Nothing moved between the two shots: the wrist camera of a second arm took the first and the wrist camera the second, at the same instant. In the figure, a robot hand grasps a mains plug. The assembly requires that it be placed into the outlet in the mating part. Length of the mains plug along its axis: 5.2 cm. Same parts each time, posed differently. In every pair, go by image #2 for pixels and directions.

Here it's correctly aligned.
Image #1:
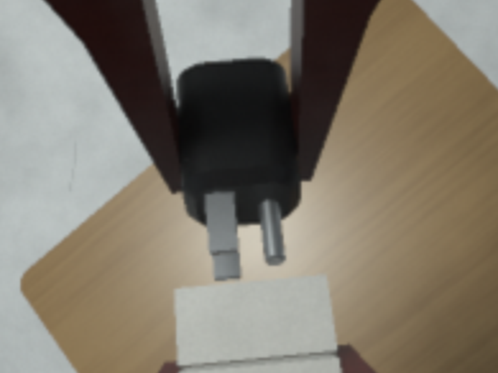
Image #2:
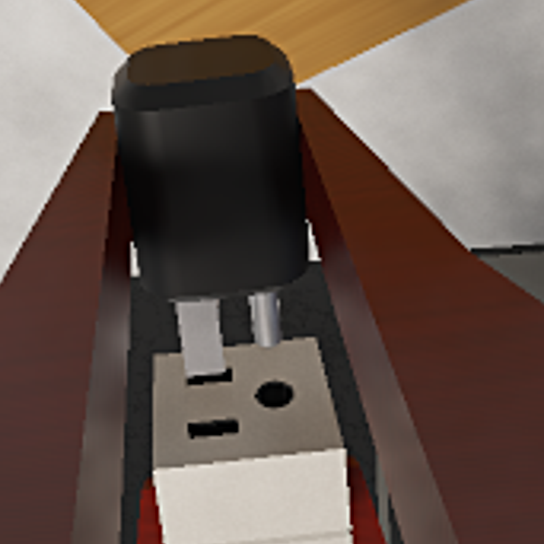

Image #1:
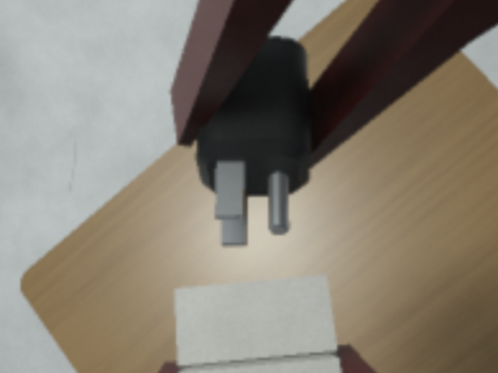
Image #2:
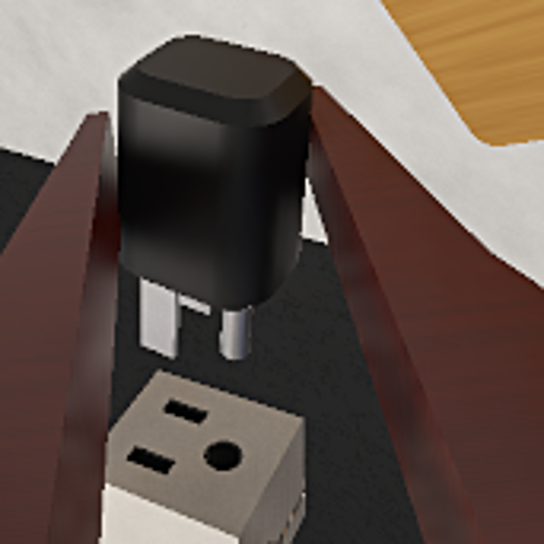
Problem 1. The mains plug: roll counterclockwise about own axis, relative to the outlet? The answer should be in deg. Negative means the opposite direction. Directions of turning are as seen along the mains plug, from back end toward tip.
-1

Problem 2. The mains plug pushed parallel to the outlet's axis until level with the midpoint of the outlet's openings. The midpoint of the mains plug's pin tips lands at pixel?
(210, 436)

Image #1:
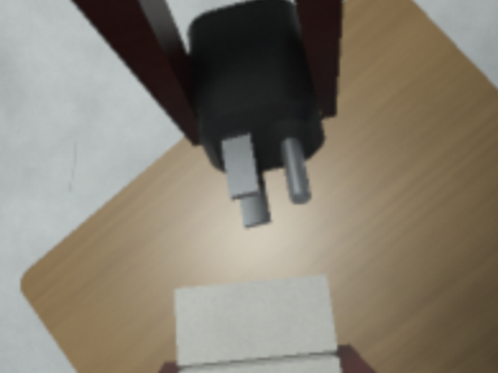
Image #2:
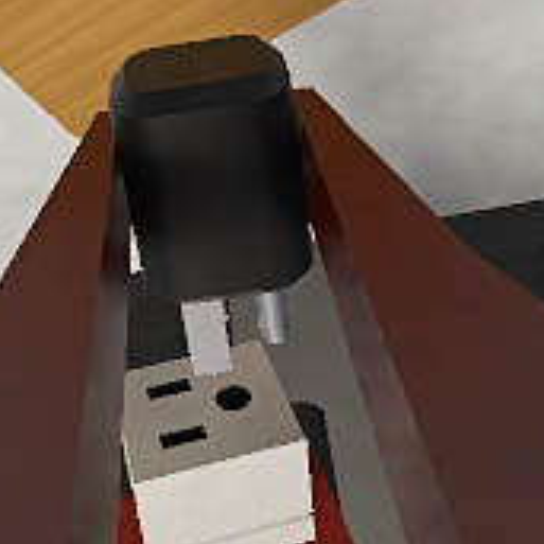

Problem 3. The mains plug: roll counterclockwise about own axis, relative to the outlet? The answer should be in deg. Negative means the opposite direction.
-11

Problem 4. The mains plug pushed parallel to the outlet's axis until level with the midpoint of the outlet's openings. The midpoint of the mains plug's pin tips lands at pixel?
(251, 433)
